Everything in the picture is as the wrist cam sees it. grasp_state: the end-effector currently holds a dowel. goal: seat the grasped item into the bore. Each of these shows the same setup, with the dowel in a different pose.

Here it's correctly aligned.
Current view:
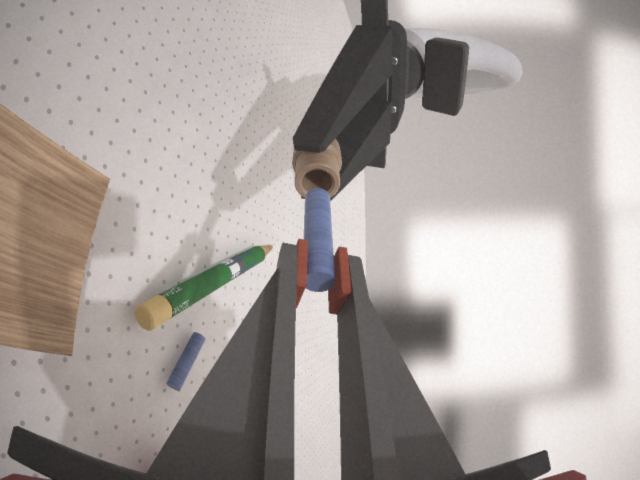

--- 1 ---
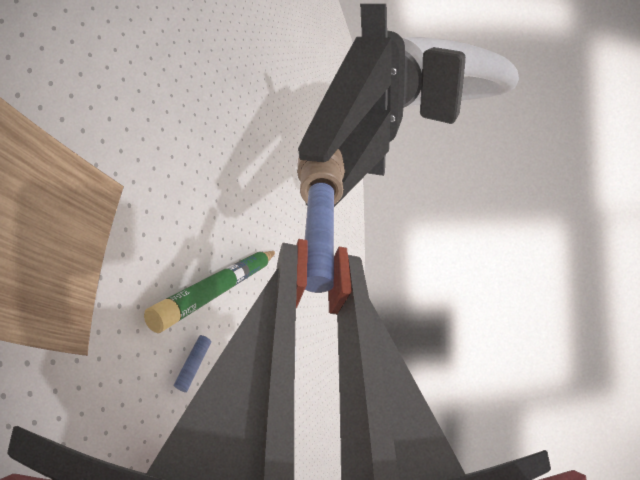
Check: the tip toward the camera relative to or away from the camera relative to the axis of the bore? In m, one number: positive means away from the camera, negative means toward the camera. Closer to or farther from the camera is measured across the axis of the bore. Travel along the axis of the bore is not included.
-0.008

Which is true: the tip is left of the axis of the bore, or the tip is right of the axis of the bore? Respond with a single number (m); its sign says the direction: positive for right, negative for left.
0.000
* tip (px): (321, 192)
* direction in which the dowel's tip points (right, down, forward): [0.03, -0.77, 0.64]

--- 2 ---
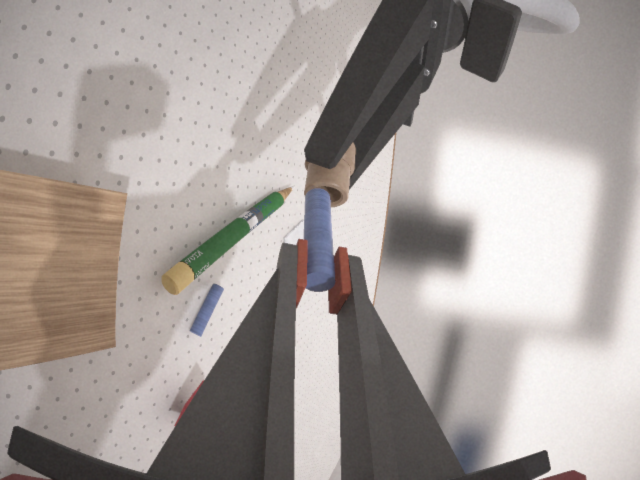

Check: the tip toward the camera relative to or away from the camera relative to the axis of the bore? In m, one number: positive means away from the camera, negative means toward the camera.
-0.007

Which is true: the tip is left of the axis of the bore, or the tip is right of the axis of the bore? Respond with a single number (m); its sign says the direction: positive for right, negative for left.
-0.003
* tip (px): (317, 198)
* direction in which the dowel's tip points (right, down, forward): [-0.01, -0.70, 0.71]

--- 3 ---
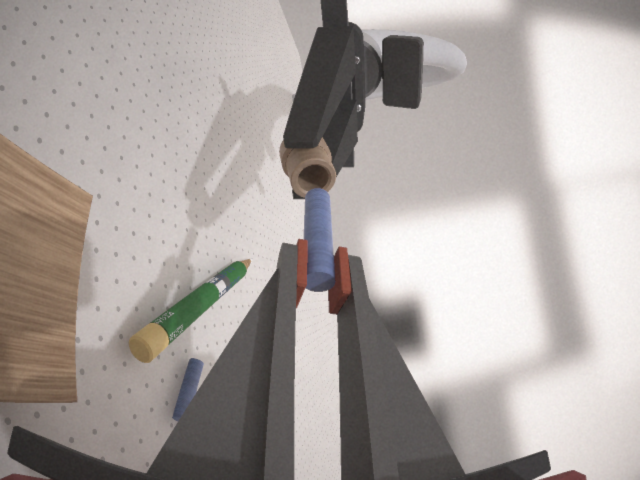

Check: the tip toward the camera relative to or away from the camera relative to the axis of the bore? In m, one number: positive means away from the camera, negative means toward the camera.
0.002

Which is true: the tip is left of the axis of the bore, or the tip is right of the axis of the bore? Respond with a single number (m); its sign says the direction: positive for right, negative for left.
-0.001
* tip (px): (317, 198)
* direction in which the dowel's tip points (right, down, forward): [-0.01, -0.70, 0.71]

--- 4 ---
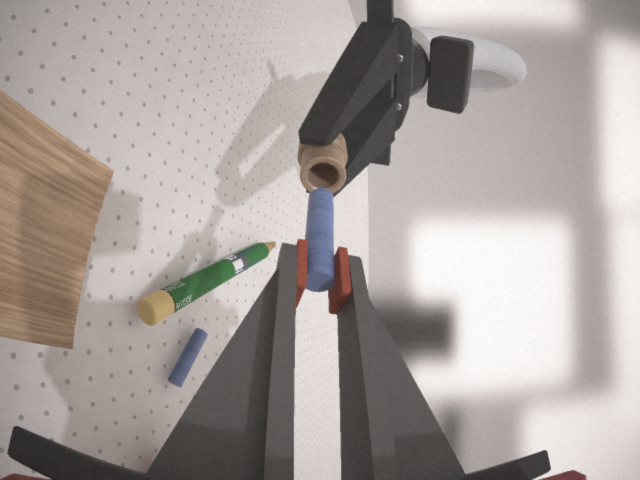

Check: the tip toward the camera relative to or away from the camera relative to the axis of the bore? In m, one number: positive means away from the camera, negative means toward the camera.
0.002

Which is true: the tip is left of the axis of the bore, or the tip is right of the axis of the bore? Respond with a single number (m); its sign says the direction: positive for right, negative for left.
-0.001
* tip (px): (321, 198)
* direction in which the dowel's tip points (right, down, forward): [0.03, -0.71, 0.71]

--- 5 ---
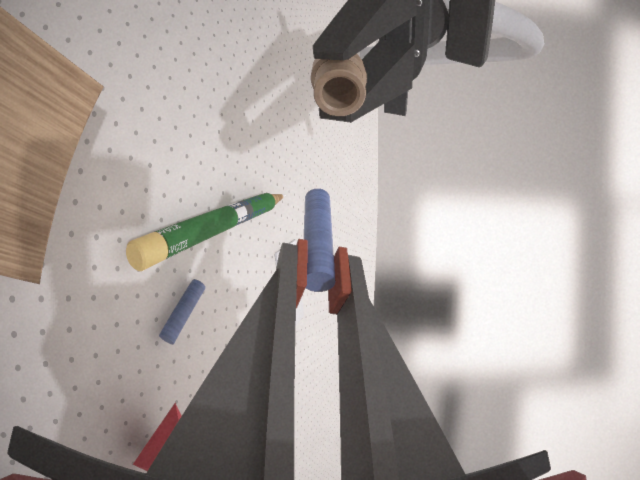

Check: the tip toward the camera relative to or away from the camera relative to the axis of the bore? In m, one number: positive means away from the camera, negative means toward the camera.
0.029

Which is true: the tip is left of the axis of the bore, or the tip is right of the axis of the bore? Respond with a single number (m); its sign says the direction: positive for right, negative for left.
-0.006
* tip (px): (317, 198)
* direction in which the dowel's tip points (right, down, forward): [-0.01, -0.70, 0.71]

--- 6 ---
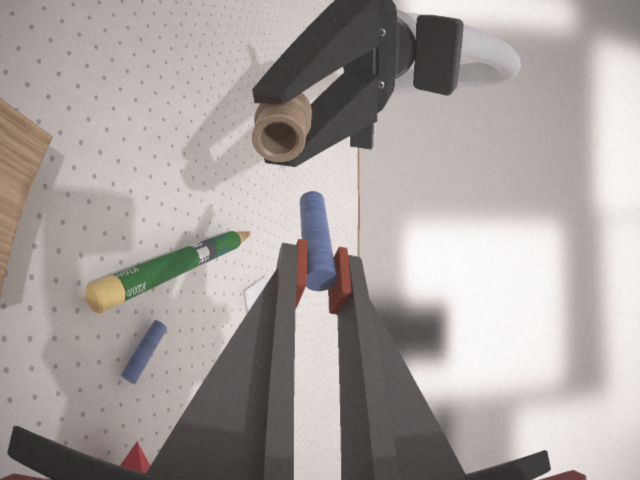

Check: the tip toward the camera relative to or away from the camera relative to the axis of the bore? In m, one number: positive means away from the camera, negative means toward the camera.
0.020

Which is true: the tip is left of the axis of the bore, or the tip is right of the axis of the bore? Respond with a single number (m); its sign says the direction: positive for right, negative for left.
0.012
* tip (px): (312, 201)
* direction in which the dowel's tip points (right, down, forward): [-0.08, -0.67, 0.74]

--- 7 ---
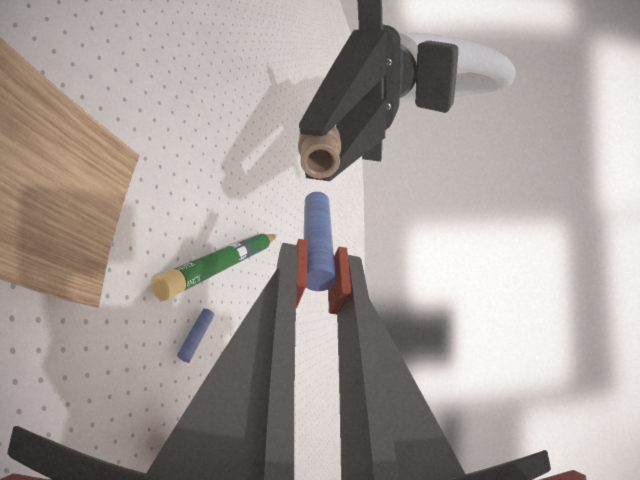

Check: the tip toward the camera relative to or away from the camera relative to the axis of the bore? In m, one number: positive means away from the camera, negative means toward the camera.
-0.001

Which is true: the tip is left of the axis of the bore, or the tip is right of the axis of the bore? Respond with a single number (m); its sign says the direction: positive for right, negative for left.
-0.002
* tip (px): (316, 201)
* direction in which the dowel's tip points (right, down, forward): [-0.02, -0.66, 0.75]
